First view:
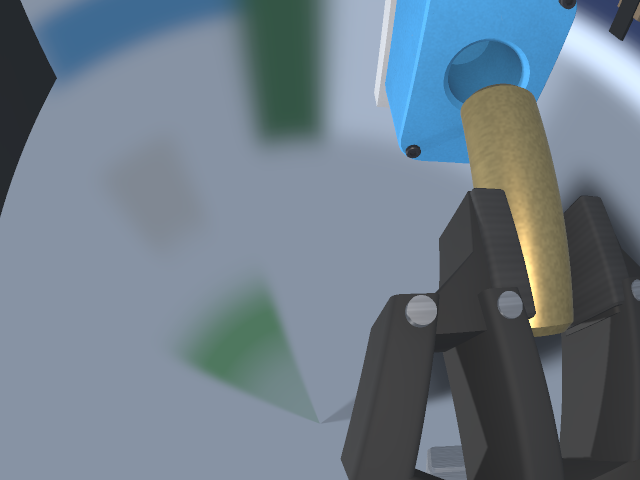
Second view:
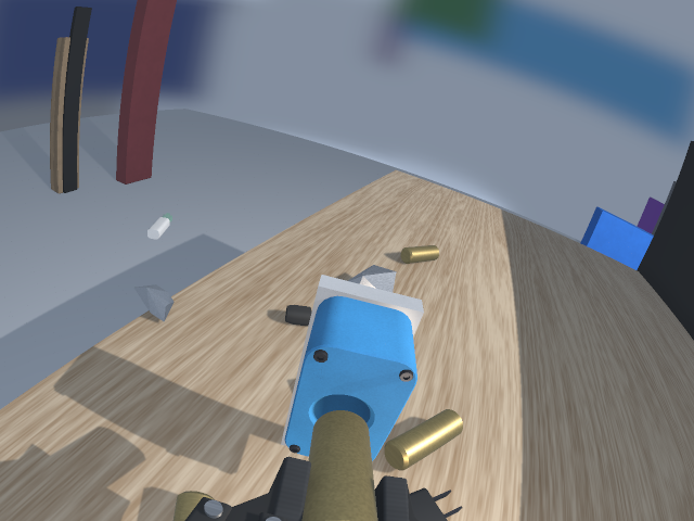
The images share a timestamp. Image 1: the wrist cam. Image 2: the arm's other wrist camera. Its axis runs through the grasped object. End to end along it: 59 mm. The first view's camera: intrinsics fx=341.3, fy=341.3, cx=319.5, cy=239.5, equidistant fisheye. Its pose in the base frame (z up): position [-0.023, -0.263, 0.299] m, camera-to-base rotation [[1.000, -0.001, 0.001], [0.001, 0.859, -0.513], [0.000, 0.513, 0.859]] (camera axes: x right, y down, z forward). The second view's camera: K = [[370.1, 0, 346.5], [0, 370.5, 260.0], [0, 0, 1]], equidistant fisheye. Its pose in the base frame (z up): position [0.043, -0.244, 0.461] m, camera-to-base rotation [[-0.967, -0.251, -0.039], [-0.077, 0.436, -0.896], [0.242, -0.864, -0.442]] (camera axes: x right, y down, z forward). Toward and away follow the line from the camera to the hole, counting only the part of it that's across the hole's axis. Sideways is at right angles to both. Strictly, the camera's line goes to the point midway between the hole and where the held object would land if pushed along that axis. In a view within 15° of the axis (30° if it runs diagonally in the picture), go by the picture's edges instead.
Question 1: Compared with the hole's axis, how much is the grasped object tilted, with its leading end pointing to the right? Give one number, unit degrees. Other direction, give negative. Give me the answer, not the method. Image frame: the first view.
13
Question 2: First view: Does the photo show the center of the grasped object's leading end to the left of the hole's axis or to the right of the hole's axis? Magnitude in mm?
1.3 mm left
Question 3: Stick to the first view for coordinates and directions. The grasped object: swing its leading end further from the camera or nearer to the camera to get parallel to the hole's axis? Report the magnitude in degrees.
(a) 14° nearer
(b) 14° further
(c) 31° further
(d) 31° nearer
b
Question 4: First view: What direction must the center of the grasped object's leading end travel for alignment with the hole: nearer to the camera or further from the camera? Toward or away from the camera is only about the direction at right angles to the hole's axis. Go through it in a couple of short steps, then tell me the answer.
The first view: leading end at (496, 102), hole at (488, 79)
The second view: leading end at (340, 430), hole at (341, 416)
Let g be the gap along the axis, d the offset away from the first view's camera, and s the offset to the right in the first view
s ≈ -1.3 mm
In the first view it looks 6.5 mm out along the axis: 0.64 g + 0.77 d + 0.01 s = 6.5
In the second view it looks 5.6 mm out along the axis: 0.77 g - 0.52 d + 0.37 s = 5.6
Solving: g = 8.7 mm, d = 1.2 mm
=> Nearer
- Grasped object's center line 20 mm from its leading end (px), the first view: (512, 171)
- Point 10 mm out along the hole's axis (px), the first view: (501, 100)
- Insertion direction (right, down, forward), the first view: [0.00, -0.86, 0.51]
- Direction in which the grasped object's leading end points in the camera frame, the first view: [0.00, -0.98, 0.21]
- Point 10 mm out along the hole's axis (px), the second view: (339, 435)
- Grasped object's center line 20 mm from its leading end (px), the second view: (340, 462)
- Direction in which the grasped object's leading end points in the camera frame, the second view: [0.00, -0.13, 0.99]
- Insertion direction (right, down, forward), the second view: [0.08, -0.44, 0.90]
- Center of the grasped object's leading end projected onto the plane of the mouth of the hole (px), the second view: (342, 414)
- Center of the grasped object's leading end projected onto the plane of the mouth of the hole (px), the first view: (486, 84)
